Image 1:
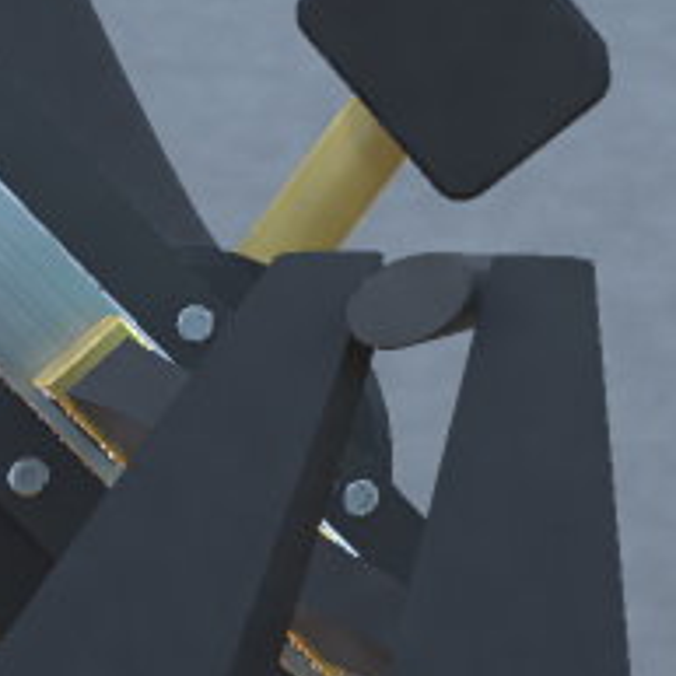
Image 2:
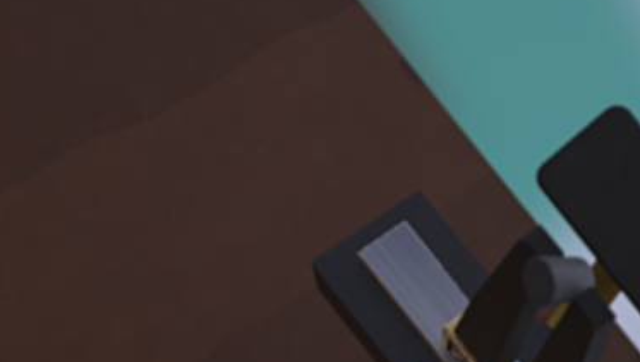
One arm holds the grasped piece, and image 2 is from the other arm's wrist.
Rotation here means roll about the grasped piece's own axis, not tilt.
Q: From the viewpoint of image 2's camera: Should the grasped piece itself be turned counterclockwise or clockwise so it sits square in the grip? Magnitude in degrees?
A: Counterclockwise, 28°

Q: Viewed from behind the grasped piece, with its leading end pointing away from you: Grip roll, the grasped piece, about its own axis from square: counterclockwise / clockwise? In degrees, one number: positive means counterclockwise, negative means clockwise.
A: +28

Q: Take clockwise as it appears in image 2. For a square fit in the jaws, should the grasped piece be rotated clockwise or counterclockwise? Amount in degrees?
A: Counterclockwise, 28°

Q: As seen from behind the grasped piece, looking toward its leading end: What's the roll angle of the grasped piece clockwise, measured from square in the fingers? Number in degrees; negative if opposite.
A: -28
